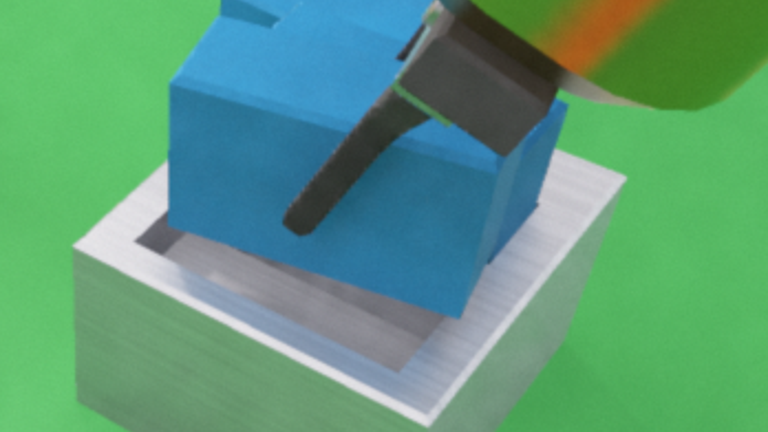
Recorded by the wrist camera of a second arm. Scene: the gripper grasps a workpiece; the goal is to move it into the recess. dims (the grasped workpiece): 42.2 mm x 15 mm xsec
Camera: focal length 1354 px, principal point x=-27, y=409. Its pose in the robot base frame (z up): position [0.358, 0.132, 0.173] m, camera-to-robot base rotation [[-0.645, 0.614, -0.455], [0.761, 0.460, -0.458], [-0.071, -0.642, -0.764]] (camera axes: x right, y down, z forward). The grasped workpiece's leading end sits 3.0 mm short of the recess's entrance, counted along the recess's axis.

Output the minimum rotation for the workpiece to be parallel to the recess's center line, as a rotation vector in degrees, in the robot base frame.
[0, -3, 0]
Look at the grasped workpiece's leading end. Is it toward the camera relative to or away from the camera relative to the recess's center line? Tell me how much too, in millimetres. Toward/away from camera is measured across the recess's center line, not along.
Away, 4.3 mm
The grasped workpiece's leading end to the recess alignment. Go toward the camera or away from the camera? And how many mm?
Toward, 4.3 mm
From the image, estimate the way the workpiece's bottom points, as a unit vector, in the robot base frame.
[-0.05, 0.00, -1.00]
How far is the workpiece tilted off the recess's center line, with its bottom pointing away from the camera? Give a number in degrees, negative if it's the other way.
+3
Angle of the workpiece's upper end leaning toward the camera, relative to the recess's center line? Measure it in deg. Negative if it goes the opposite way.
+3
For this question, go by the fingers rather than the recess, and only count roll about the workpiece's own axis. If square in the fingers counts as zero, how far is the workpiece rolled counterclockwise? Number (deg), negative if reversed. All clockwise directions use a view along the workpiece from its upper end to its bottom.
-1
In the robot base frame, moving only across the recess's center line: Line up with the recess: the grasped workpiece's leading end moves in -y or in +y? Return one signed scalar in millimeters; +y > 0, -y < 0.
-2.2
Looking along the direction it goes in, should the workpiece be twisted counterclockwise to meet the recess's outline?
No.
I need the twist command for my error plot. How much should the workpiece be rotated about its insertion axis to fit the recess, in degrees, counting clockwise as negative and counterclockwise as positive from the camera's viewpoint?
-10°
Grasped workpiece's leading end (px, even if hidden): x=327, y=240
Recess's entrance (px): x=289, y=272
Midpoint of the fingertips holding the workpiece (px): x=319, y=185
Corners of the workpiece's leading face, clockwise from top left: x=214, y=171, x=485, y=252, x=453, y=317, x=176, y=228
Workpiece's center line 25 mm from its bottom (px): x=347, y=100
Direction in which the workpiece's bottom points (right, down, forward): [0.10, 0.61, 0.79]
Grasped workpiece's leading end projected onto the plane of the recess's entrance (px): x=324, y=255
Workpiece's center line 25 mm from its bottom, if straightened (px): x=352, y=94
